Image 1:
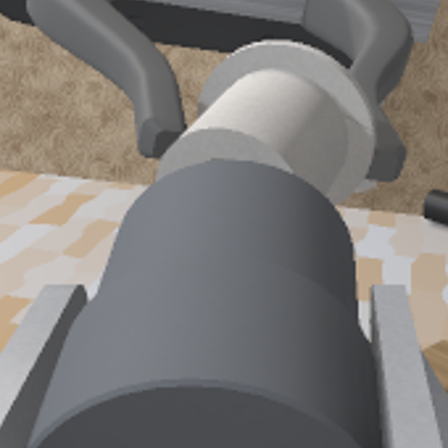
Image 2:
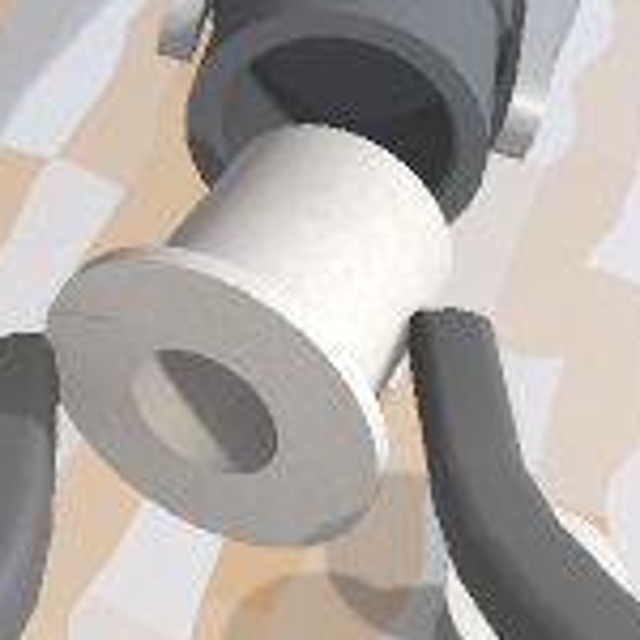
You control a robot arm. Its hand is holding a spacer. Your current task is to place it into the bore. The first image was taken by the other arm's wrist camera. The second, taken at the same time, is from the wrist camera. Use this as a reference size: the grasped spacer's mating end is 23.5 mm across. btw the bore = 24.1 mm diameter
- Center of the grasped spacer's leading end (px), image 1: [228, 201]
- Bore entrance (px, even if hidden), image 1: [235, 263]
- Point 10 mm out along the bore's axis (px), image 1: [240, 221]
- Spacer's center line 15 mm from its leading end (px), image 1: [263, 157]
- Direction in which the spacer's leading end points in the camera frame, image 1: [-0.28, 0.38, -0.88]
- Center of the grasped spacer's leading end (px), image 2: [337, 229]
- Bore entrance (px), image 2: [334, 141]
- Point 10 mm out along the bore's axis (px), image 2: [321, 201]
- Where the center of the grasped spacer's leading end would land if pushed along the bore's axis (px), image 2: [355, 142]
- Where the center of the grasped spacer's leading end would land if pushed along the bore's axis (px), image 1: [219, 259]
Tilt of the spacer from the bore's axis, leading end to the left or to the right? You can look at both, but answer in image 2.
Right
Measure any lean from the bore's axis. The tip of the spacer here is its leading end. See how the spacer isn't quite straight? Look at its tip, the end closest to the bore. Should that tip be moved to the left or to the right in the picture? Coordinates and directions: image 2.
Left
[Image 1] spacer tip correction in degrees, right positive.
17
